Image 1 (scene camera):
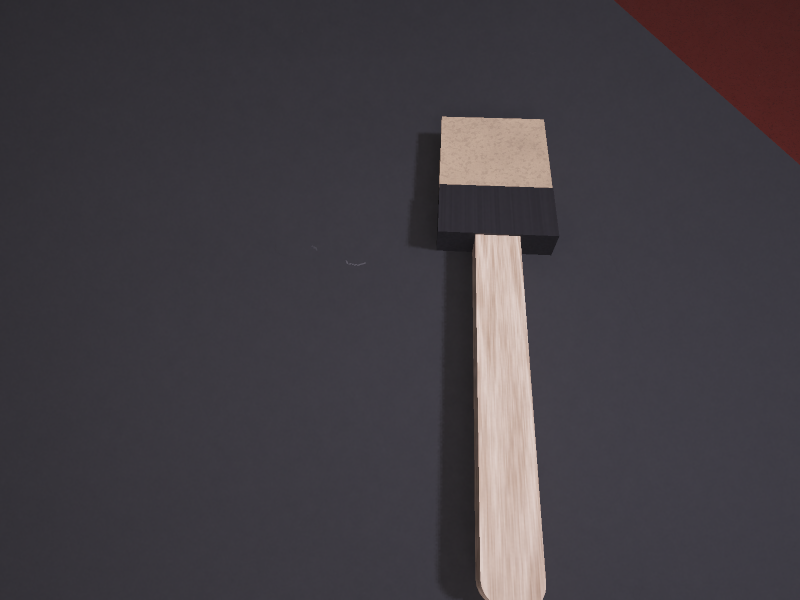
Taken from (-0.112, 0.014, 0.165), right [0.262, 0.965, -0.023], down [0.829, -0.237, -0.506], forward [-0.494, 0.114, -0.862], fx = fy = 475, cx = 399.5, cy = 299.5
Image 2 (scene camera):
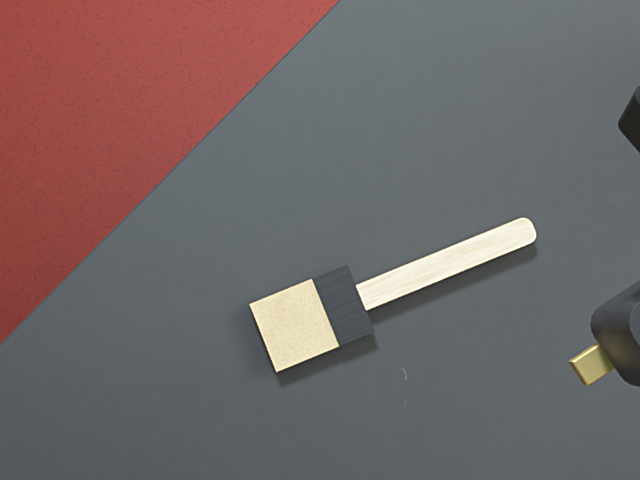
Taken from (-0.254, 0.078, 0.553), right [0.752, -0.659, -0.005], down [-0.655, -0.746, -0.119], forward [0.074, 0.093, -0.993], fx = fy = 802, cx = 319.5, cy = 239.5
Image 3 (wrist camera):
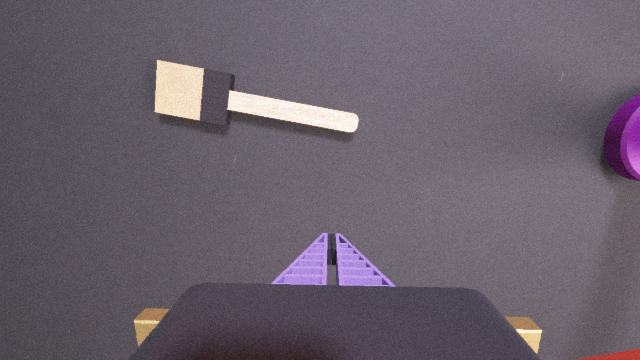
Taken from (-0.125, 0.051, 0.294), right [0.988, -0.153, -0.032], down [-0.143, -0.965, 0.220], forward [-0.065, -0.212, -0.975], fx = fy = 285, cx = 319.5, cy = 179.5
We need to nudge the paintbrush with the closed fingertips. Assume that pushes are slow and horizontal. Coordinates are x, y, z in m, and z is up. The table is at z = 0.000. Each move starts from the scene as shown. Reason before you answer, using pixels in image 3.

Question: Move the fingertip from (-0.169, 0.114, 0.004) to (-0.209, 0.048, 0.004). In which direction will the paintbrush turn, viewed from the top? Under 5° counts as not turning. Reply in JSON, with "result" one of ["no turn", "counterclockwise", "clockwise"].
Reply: Center of mass: (236, 101)
Path: (273, 56) to (247, 132)
Looking along the push, its line passes 0.020 m left of the center of mass.
Pushing on the left turns it clockwise.
Answer: {"result": "clockwise"}

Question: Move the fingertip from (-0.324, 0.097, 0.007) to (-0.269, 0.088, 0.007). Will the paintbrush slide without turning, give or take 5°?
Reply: Center of mass: (236, 101)
Path: (124, 100) to (179, 100)
The line of the push goes through the center of mass.
That leaves almost no lever to turn it.
Answer: Yes

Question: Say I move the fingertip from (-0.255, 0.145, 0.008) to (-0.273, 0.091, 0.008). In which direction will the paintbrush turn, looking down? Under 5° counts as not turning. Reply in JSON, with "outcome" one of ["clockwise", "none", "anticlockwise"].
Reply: Center of mass: (236, 101)
Path: (178, 36) to (174, 97)
Looking along the push, its line passes 0.060 m right of the center of mass.
Pushing on the right turns it counterclockwise.
Answer: {"outcome": "anticlockwise"}

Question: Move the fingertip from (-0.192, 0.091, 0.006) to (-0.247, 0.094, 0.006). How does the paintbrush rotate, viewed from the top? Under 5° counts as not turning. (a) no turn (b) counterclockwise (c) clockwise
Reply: Center of mass: (236, 101)
Path: (254, 84) to (199, 90)
Looking along the push, its line passes 0.014 m right of the center of mass.
Pushing on the right turns it counterclockwise.
Answer: b

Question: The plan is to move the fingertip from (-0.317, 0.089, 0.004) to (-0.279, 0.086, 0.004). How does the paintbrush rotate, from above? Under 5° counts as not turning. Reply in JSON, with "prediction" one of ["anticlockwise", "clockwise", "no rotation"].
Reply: Center of mass: (236, 101)
Path: (134, 107) to (171, 104)
Looking along the push, its line passes 0.002 m left of the center of mass.
That leaves almost no lever to turn it.
Answer: {"prediction": "no rotation"}
